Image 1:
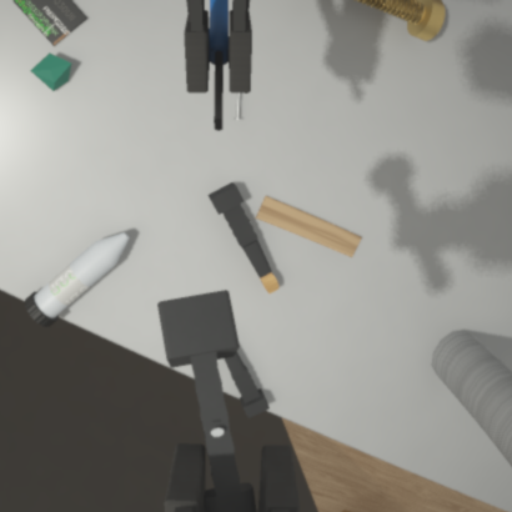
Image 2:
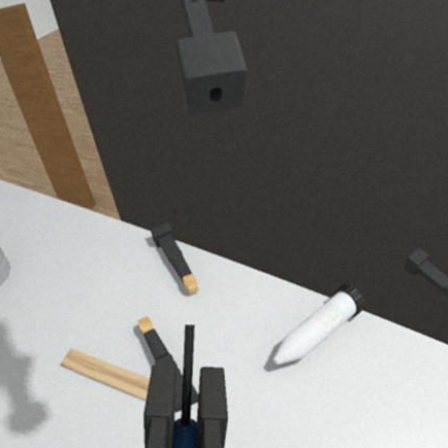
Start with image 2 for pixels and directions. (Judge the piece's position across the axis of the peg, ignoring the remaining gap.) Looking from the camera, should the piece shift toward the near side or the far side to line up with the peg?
Far side

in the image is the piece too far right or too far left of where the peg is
too far right

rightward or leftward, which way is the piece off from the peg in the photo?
rightward

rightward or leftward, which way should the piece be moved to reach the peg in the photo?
leftward

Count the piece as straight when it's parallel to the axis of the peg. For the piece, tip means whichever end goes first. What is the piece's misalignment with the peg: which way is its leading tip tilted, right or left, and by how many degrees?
Right, 12 degrees

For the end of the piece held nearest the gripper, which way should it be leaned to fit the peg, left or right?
right

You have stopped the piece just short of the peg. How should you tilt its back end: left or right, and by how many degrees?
Right, 12°
